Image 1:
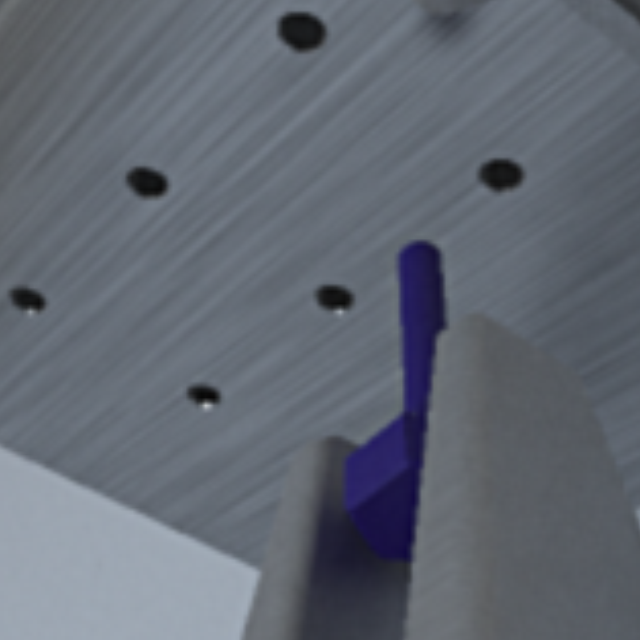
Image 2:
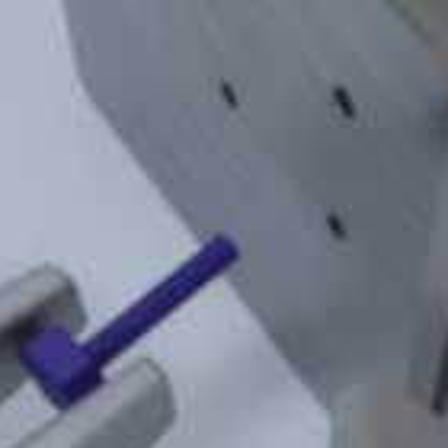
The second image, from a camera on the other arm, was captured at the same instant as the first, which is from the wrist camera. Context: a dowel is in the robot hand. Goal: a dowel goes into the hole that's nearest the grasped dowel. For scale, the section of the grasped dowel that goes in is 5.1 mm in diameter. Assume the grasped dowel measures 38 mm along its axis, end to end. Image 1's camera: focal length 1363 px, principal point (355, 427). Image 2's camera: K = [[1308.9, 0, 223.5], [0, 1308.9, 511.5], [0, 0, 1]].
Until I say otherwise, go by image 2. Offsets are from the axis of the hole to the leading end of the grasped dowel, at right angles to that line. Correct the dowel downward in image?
Yes
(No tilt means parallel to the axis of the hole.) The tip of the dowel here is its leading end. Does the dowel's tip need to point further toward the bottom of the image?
Yes
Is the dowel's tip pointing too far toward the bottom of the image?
No
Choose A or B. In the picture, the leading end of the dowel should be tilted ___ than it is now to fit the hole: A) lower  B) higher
A
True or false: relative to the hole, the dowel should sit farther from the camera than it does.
True
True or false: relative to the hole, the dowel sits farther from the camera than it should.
False
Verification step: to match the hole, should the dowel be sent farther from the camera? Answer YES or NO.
YES
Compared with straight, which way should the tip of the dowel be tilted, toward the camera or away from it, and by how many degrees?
Toward the camera, 3°
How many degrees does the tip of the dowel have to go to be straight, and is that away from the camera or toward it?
3°, toward the camera
